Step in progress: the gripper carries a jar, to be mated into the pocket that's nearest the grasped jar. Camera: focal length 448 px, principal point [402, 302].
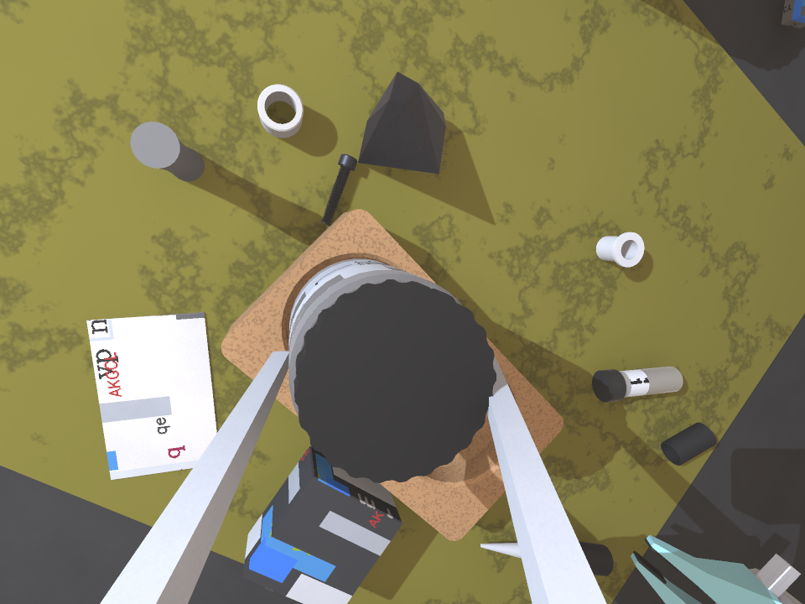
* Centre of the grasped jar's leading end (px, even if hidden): [359, 326]
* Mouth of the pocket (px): [358, 327]
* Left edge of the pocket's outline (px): [286, 331]
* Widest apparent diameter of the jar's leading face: 128 px
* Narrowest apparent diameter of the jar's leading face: 122 px
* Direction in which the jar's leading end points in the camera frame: [-0.24, -0.16, 0.96]
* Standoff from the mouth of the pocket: 3.9 mm
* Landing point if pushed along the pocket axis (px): [357, 324]
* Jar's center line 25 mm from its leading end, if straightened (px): [367, 338]
